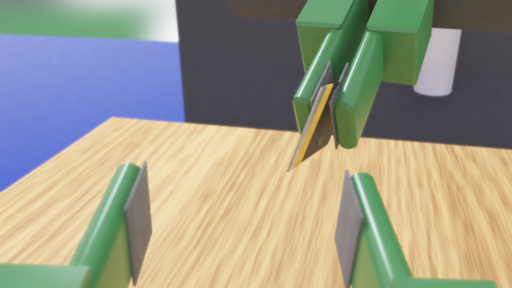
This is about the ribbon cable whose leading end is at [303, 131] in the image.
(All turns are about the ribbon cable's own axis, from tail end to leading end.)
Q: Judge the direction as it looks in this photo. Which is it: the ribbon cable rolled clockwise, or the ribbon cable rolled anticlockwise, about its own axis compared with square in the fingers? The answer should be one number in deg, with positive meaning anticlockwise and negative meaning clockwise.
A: -17
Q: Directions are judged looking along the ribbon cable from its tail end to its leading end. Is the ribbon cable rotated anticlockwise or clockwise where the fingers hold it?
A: Anticlockwise
